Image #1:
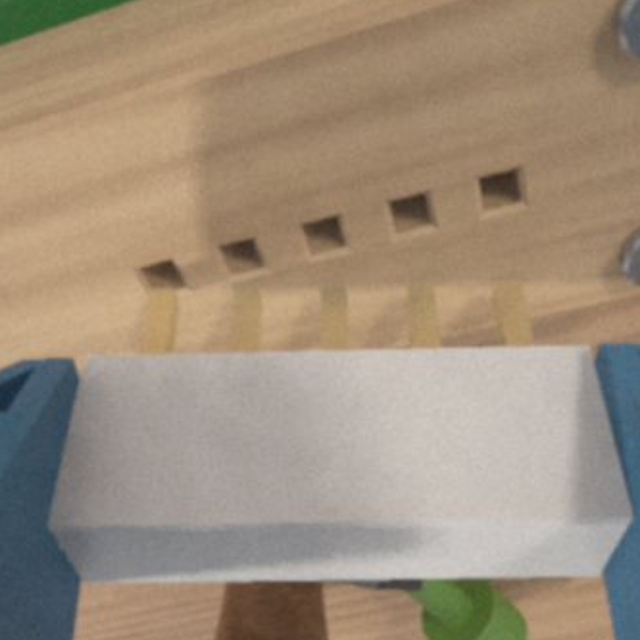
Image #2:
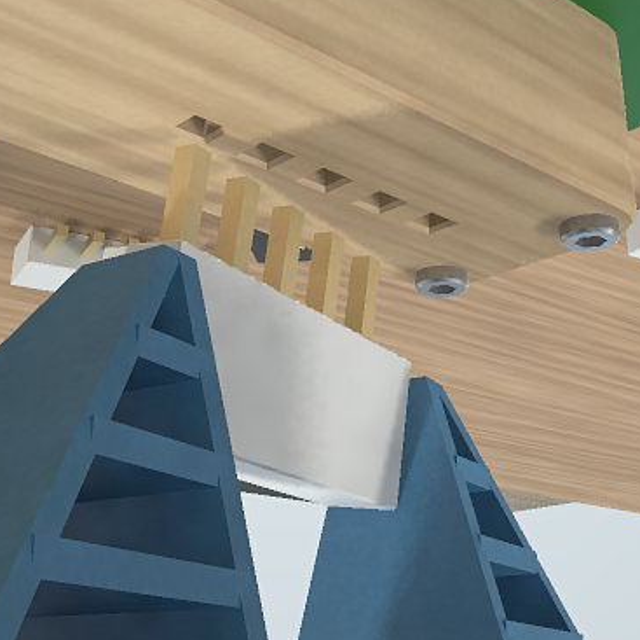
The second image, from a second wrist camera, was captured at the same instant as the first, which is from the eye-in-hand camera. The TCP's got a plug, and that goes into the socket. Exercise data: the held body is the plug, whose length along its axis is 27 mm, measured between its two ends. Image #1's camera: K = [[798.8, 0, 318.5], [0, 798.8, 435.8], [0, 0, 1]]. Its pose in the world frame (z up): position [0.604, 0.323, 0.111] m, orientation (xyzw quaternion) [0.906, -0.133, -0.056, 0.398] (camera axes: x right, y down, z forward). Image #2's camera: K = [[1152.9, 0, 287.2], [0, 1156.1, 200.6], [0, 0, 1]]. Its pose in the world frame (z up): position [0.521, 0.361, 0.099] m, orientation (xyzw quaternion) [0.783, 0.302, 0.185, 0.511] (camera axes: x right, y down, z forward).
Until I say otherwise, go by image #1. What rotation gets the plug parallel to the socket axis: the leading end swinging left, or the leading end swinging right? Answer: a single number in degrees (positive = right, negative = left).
0
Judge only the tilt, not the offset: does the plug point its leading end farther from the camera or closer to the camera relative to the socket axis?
Closer
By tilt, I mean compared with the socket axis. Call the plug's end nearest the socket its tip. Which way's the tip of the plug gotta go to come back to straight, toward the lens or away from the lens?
Away
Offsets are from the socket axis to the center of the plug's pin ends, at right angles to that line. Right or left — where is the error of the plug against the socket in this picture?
Right
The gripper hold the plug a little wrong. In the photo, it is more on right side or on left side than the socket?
Right side
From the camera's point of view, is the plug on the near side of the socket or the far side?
The far side.
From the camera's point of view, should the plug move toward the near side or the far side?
Toward the near side.
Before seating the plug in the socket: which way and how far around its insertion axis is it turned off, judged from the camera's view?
clockwise 15°
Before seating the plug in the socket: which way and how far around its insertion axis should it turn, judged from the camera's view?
counterclockwise 15°
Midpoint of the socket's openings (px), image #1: (324, 239)
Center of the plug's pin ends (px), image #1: (334, 294)
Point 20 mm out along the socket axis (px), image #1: (326, 392)
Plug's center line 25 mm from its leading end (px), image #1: (338, 530)
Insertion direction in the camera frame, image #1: [0.00, -0.74, 0.68]
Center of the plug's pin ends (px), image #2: (288, 210)
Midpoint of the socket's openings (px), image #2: (324, 180)
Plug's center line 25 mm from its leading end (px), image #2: (254, 452)
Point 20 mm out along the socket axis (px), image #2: (323, 372)
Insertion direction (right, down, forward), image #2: [0.02, -0.91, 0.41]
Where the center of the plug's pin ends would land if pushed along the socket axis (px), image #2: (289, 193)
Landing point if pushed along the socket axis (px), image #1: (334, 282)
